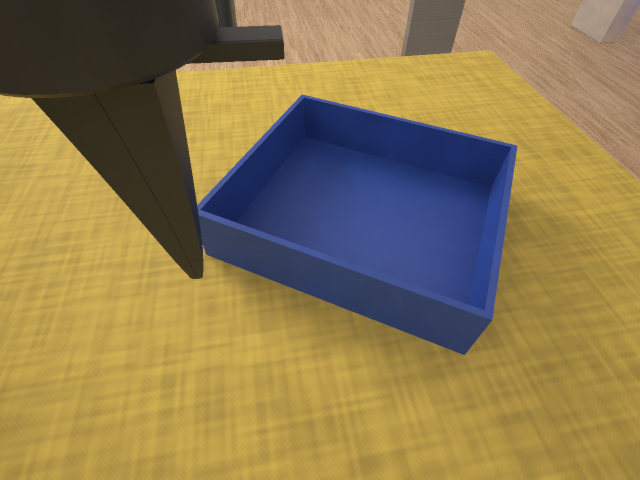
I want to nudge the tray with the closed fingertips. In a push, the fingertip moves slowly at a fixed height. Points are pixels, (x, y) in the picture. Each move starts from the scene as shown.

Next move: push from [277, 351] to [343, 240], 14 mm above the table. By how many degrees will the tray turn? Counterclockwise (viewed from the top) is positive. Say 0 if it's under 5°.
0

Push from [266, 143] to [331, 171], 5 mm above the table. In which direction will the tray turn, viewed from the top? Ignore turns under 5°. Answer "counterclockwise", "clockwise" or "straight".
clockwise

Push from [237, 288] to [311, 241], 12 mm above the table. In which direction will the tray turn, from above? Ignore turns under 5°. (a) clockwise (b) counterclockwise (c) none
c

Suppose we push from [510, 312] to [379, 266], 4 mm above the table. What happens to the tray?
It slides, and turns clockwise by about 20° (seen from above).

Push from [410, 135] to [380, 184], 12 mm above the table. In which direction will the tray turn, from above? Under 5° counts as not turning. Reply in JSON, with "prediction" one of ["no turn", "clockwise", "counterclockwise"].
{"prediction": "no turn"}

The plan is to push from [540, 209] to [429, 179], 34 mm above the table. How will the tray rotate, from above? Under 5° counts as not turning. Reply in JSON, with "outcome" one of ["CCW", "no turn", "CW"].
{"outcome": "CCW"}

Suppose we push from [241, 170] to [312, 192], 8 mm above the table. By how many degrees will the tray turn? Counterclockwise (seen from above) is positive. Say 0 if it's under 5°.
0

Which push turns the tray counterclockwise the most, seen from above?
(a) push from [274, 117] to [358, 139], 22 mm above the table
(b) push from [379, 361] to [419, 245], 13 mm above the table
(b)

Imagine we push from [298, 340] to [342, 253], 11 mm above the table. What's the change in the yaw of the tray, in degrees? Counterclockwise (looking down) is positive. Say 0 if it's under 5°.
0

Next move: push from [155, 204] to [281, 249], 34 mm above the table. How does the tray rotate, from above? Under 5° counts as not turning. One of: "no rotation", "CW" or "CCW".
CCW

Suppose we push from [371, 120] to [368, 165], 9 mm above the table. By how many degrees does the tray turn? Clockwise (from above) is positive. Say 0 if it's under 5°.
0
